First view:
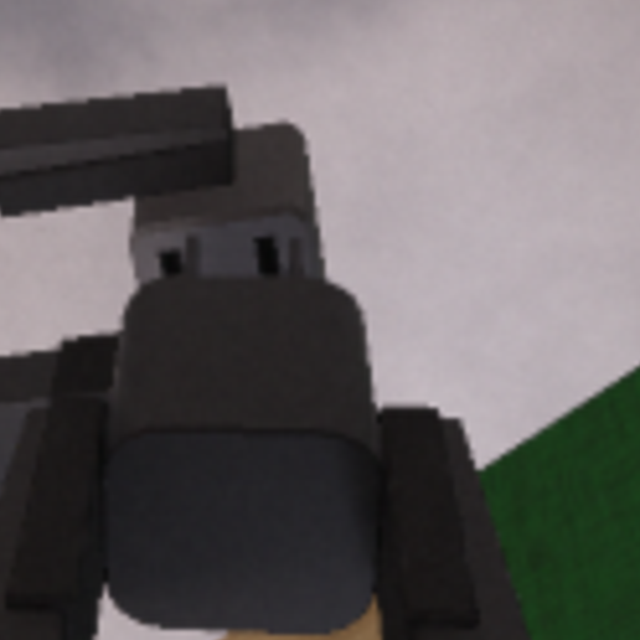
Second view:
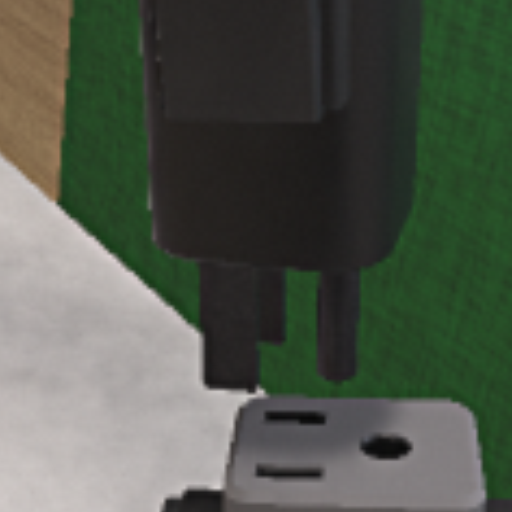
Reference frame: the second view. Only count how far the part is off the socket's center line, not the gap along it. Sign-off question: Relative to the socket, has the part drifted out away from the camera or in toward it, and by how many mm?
Out away from the camera, 3.2 mm
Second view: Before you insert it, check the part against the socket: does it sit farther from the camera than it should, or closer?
Farther
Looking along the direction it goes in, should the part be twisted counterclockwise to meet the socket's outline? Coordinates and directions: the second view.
Yes.
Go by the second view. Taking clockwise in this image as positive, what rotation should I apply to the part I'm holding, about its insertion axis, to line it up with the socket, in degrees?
-10.1°
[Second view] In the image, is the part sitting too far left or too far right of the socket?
Left
